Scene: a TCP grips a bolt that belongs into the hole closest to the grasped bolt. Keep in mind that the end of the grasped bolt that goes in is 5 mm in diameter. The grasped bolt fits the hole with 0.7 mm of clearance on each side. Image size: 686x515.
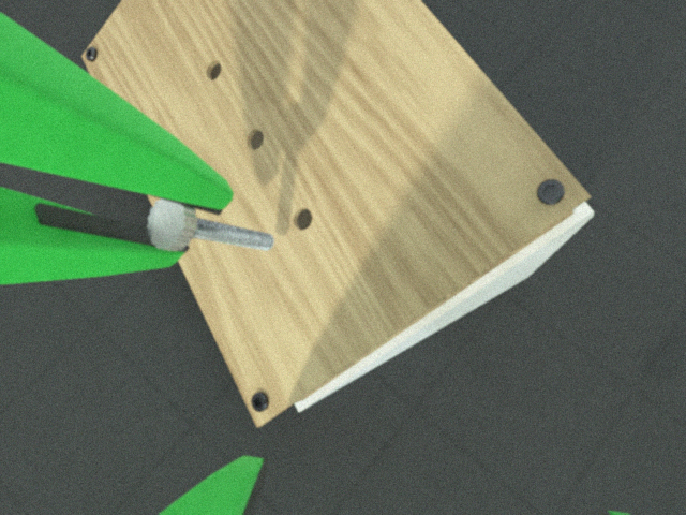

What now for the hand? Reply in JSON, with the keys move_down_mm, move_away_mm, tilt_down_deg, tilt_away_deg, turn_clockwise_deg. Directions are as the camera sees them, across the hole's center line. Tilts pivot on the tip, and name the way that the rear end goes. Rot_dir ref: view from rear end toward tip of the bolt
{"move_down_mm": -8.3, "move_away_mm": -6.1, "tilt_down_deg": 2, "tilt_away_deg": -2, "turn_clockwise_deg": 0}
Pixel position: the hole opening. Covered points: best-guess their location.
x=302, y=218
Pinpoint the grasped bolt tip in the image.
x=267, y=242
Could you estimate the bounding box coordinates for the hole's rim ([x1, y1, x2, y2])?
[293, 207, 312, 230]
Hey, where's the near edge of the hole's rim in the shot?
x=312, y=220
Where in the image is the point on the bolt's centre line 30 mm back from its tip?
x=183, y=225
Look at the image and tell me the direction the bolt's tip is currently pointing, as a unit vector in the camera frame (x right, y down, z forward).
[0.50, 0.10, 0.86]
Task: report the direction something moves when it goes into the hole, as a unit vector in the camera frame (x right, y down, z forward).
[0.47, 0.06, 0.88]
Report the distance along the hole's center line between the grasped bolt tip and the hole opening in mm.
5.8 mm
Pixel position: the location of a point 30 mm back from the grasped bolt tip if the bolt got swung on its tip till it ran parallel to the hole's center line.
x=185, y=229
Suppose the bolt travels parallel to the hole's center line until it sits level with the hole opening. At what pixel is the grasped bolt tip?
x=280, y=243
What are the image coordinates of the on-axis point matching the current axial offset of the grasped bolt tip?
x=291, y=216
